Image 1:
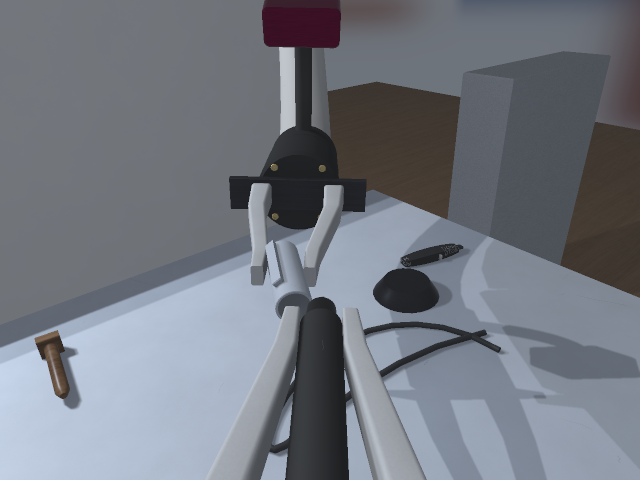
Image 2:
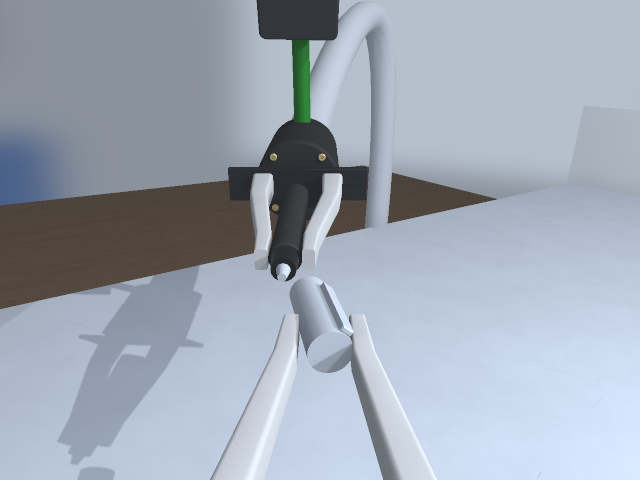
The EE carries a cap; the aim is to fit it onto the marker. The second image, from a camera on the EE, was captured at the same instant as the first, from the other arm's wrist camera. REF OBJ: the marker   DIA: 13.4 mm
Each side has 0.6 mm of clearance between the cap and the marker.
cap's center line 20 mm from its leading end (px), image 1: [288, 283]

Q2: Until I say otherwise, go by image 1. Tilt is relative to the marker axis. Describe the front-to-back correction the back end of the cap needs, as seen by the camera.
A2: Leaning away from the camera

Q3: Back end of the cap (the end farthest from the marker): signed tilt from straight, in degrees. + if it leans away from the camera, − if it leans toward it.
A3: -3°
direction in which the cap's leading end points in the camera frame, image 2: [-0.19, -0.34, 0.92]

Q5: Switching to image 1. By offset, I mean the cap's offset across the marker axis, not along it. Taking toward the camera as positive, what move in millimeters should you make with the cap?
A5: 6.7 mm

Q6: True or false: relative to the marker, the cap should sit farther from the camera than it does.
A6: False

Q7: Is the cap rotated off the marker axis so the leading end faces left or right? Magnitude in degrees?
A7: 12 deg right

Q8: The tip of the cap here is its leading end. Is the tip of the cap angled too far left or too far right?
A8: Too far right
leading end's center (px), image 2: [308, 293]
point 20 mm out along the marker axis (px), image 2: [277, 300]
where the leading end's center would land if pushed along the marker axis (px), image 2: [308, 289]
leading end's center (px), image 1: [294, 307]
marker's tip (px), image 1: [321, 299]
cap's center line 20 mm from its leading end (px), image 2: [316, 314]
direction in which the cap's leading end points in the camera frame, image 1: [0.18, 0.46, -0.87]
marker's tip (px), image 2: [281, 277]
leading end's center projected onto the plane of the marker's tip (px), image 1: [294, 311]

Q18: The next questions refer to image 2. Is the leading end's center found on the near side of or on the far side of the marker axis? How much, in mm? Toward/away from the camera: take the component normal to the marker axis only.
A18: 4.6 mm to the far side

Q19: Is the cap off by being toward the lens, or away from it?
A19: Away from the lens, 4.6 mm.
